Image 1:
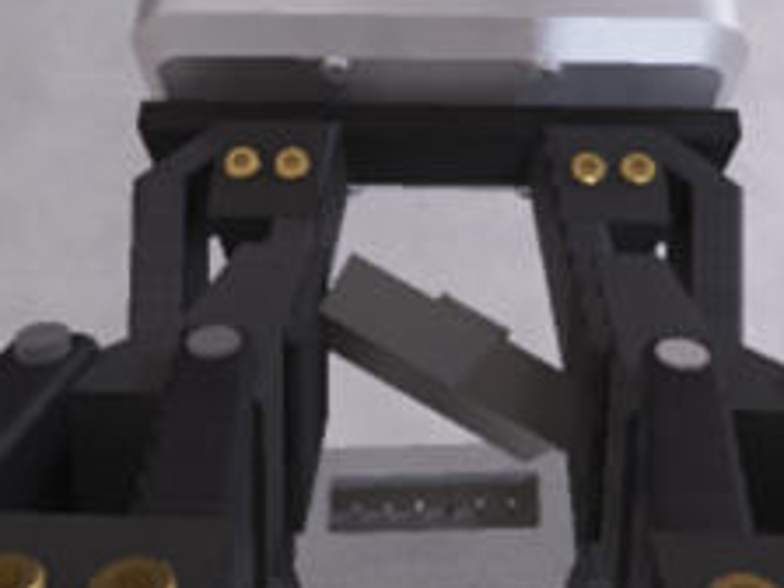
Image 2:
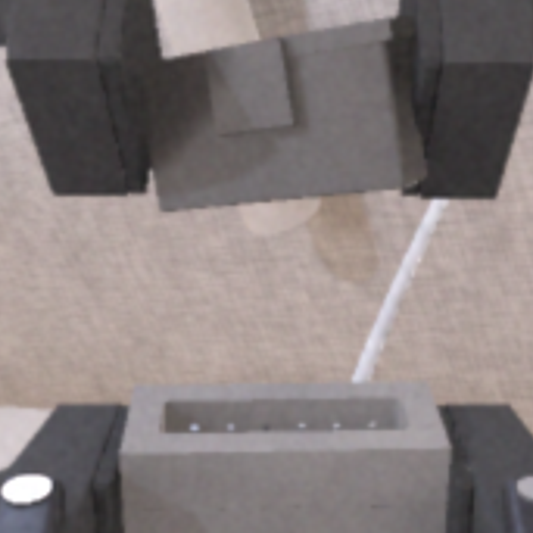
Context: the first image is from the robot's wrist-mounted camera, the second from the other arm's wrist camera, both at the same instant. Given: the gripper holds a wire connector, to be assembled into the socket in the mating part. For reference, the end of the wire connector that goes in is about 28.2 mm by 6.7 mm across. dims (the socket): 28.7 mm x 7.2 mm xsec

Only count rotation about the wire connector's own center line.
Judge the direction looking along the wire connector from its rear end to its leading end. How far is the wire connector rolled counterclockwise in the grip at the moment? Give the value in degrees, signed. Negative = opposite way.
-25

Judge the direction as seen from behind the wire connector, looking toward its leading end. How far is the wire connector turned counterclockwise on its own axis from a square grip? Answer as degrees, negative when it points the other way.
-25

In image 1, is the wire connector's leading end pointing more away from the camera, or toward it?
Away

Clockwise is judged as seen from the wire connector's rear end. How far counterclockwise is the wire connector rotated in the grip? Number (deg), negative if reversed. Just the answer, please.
-25
